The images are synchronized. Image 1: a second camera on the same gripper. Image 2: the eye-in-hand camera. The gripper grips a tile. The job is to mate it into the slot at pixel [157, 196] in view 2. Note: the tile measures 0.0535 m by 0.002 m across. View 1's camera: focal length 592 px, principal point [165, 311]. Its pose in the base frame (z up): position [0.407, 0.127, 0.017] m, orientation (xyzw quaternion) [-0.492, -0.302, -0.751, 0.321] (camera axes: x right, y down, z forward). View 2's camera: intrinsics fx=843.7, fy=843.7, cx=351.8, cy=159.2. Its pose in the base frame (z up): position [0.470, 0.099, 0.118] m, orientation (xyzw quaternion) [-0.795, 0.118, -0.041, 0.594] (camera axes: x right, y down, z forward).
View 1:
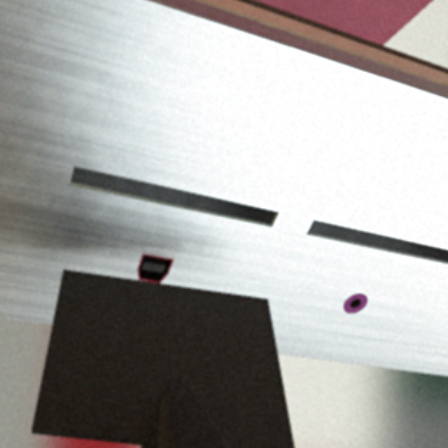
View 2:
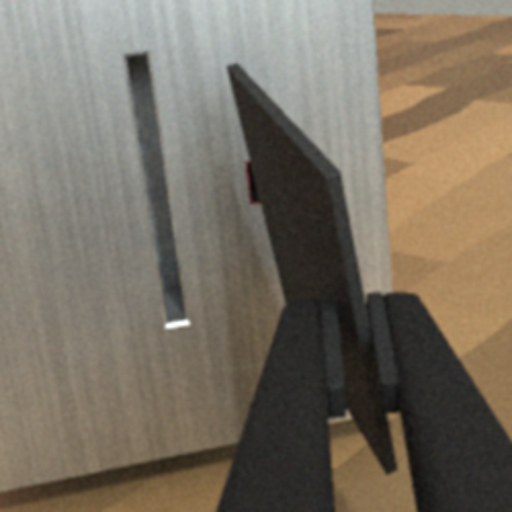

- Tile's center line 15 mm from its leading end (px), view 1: [167, 328]
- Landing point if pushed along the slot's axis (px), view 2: [255, 178]
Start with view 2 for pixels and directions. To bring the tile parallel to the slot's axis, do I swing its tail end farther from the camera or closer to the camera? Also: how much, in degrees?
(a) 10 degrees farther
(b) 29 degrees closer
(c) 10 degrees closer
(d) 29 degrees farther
c
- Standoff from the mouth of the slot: 11.5 mm
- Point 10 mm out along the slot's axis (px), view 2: [158, 212]
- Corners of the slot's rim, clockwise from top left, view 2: [125, 56], [147, 54], [186, 321], [167, 325]
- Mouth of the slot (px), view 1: [179, 198]
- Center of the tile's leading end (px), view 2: [263, 195]
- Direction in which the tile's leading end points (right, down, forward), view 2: [-0.39, -0.38, 0.84]
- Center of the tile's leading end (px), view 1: [167, 286]
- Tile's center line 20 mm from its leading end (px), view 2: [299, 246]
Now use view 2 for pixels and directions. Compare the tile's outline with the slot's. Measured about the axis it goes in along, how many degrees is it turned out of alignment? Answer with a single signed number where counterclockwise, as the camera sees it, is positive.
+8 degrees
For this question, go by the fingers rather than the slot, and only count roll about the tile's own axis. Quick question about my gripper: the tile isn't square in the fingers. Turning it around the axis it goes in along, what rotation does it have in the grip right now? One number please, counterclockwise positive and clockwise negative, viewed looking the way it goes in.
8°
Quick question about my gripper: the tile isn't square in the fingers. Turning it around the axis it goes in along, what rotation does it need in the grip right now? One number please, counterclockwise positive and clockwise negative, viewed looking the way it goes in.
-8°
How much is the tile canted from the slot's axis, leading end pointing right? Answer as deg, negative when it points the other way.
-8
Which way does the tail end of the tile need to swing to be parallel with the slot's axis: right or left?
Left
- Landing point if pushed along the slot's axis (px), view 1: [159, 262]
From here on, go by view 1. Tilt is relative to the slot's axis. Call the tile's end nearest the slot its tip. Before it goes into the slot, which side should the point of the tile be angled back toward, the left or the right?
It should be angled back toward the left.
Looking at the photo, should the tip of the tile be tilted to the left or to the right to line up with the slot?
To the left.
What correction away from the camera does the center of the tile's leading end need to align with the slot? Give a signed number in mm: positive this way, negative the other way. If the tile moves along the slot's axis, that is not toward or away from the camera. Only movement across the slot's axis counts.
-16.1
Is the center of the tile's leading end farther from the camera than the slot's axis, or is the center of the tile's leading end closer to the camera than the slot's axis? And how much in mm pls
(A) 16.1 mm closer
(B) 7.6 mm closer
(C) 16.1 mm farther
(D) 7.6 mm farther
C
